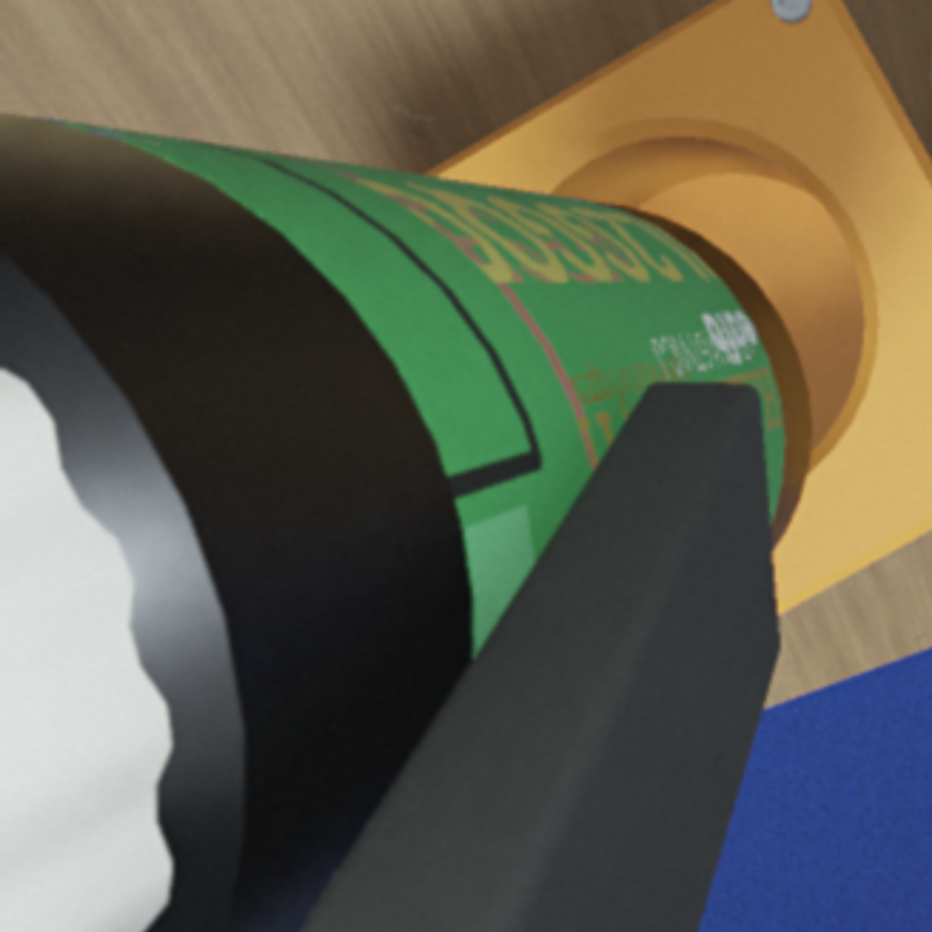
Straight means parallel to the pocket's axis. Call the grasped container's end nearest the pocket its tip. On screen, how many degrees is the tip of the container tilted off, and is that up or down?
4.4°, up

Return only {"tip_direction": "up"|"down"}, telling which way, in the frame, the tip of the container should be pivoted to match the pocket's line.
{"tip_direction": "down"}

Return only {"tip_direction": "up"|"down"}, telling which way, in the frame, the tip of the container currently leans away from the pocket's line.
{"tip_direction": "up"}

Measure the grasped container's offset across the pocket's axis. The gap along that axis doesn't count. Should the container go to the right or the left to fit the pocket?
It should go to the right.

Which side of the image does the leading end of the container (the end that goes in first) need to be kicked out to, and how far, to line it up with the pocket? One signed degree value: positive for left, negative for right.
3.3°

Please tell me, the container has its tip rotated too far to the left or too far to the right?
Too far to the right.

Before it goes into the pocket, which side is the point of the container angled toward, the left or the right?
It's angled toward the right.

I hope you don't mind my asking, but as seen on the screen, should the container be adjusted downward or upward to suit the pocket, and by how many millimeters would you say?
Upward, 11.7 mm

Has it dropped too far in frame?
Yes
